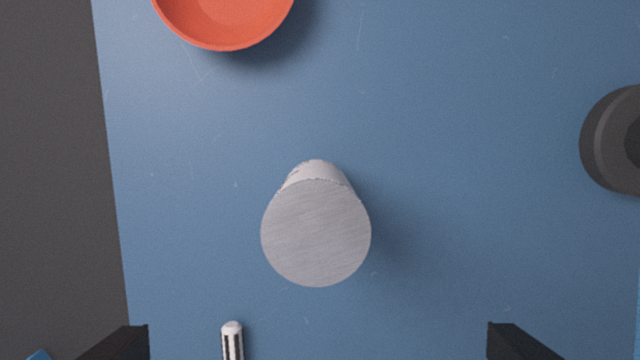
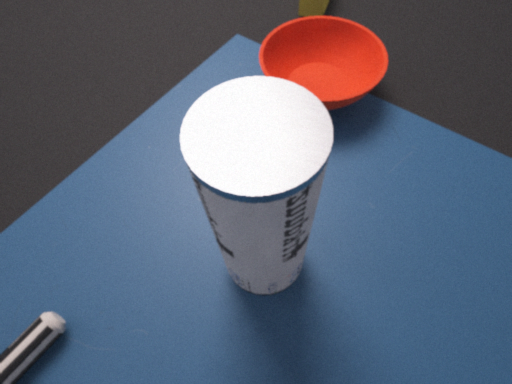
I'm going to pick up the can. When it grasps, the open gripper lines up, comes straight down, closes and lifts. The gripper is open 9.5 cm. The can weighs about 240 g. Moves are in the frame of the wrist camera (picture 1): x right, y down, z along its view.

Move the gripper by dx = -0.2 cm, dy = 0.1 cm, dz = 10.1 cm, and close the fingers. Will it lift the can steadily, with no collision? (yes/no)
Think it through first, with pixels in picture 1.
Open fingertips: (229, 264) and (400, 263)
Their height above the table: 10.9 cm
Way in: clear.
The fingers overlap it by 2.5 cm from their tips.
They meet a corner or a slope.
That's too steep for friction to hold.
Answer: no

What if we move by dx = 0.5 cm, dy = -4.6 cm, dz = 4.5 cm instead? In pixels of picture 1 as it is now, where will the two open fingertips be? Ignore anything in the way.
(212, 177) and (448, 176)

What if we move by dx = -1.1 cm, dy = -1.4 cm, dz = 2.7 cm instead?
(154, 267) and (422, 265)

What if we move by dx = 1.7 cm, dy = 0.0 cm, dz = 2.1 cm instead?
(227, 313) and (507, 311)
